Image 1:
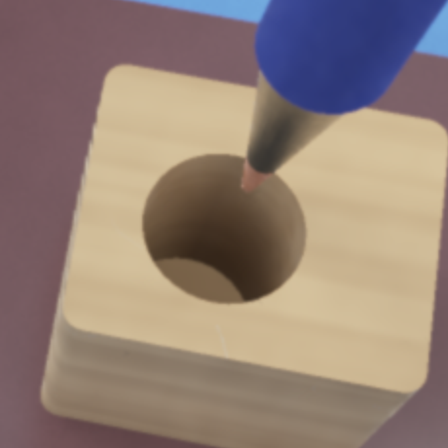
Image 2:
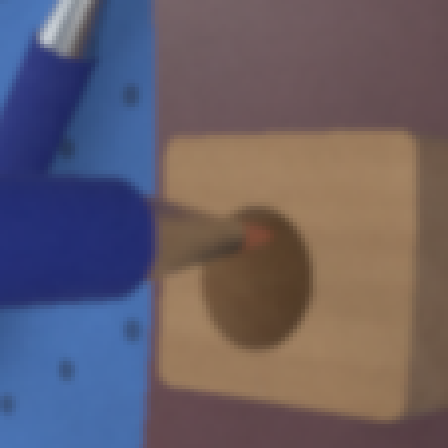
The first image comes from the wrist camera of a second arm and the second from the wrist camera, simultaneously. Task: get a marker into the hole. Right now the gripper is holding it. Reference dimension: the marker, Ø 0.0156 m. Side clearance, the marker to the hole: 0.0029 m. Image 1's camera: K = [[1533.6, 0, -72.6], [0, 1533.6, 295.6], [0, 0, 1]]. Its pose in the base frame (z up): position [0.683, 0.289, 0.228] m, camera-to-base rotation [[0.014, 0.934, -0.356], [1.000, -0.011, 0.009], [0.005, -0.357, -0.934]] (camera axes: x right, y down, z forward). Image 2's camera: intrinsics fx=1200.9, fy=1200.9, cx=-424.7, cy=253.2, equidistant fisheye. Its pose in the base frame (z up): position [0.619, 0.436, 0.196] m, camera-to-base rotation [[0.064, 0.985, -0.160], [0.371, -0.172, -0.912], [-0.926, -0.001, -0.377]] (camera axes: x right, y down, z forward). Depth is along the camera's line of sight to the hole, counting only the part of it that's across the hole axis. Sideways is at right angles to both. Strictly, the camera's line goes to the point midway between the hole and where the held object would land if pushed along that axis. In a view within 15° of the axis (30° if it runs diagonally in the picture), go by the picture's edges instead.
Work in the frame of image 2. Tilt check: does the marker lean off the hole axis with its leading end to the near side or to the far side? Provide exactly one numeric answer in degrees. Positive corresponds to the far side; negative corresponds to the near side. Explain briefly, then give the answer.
Leading end at x=268, y=235
50 mm back along its center line: x=40, y=240
If it were straight, that would be at x=31, y=231
The difference has a component of 8.8 px to the near side
At about 5.75 px/mm, that's 8.8 / 5.75 = 1.5 mm
Its tail end leans asin(1.5 / 50) = 2° that way, so its leading end points to the far side
Final answer: 2
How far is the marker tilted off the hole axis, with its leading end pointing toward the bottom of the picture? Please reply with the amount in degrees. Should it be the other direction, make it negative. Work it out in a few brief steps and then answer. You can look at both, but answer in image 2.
Leading end at x=268, y=235
50 mm back along its center line: x=40, y=240
If it were straight, that would be at x=31, y=231
The difference has a component of 10.0 px toward the bottom of the picture
At about 8.47 px/mm, that's 10.0 / 8.47 = 1.2 mm
Its tail end leans asin(1.2 / 50) = 1° that way, so its leading end points toward the top of the picture
Final answer: -1
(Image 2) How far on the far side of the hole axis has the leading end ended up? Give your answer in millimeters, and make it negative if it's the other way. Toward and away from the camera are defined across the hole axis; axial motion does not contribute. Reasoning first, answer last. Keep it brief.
Image 2: leading end at x=268, y=235, hole at x=255, y=278
Image 1: leading end at x=247, y=186, hole at x=224, y=227
Let g be the gap along the axis, d the offset away from image 2's camera, and s the offset downward in image 2
s ≈ -6.3 mm
In image 2 it looks -2.1 mm out along the axis: 0.58 g + 0.81 d + 0.02 s = -2.1
In image 1 it looks 0.5 mm across the axis (right is positive): -0.95 d + 0.3 s = 0.5
Solving: g = 0.1 mm, d = -2.5 mm
Final answer: -2.5
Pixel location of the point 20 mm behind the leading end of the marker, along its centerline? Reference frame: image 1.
x=286, y=119
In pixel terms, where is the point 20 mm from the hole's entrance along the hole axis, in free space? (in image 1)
x=255, y=159
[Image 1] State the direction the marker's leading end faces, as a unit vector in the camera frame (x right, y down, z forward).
[-0.03, 0.33, 0.94]
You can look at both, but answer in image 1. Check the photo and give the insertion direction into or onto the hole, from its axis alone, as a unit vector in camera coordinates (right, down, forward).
[0.00, 0.36, 0.93]
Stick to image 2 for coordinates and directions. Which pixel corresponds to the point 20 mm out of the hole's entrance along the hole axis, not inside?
x=173, y=280
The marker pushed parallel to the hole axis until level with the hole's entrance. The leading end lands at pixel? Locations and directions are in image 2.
x=268, y=235
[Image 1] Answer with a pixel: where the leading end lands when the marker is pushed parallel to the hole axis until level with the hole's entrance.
x=247, y=186
